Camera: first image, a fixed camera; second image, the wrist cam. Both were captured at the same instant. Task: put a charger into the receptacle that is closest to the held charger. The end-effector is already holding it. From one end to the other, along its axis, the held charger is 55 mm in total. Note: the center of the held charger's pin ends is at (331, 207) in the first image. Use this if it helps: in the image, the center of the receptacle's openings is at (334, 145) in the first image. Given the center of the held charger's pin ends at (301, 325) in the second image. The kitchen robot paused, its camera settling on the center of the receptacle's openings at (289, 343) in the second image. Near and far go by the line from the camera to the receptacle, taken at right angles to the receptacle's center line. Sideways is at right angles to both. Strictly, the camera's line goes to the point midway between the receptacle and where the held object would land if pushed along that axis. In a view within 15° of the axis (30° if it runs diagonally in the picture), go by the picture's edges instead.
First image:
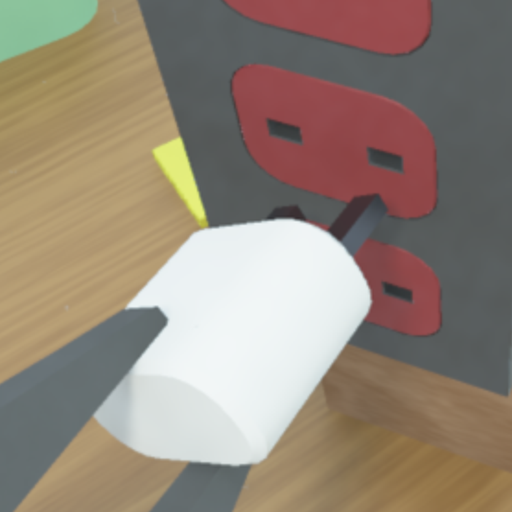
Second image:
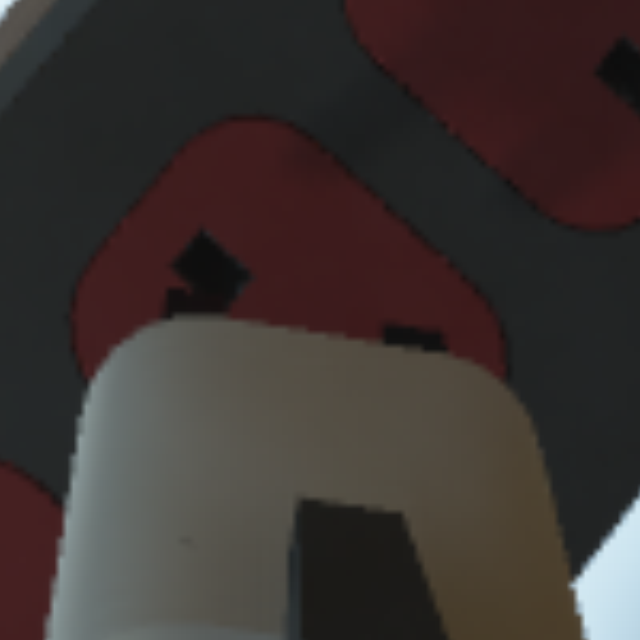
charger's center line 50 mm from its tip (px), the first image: (178, 395)
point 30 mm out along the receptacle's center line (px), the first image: (264, 259)
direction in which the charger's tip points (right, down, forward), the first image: [0.44, -0.65, 0.62]
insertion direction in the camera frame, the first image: [0.37, -0.74, 0.56]
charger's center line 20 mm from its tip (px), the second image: (308, 468)
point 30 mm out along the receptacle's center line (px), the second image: (300, 513)
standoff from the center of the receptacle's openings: 10 mm
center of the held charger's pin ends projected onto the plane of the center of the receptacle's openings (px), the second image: (297, 277)
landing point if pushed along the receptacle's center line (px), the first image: (353, 169)
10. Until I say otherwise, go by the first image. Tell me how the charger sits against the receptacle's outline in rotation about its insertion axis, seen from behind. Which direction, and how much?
Counterclockwise, 32 degrees
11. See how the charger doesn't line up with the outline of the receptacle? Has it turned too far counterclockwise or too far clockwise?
counterclockwise
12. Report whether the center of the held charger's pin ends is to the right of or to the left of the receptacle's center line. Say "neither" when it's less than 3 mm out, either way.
right
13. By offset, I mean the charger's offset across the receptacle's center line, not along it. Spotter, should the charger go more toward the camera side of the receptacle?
Yes
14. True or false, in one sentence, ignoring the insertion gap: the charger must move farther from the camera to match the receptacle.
False, it must not move farther from the camera.
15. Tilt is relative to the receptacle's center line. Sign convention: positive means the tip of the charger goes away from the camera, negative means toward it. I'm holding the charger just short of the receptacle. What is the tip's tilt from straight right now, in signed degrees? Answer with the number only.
4
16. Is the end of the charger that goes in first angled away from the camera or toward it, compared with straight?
away
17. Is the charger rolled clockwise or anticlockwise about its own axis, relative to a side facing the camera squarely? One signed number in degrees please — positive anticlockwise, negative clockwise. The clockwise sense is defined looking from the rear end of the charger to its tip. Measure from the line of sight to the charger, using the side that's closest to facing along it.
-29
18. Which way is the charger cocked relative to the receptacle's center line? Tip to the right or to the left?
right
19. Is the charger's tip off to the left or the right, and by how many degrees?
The right, 7°
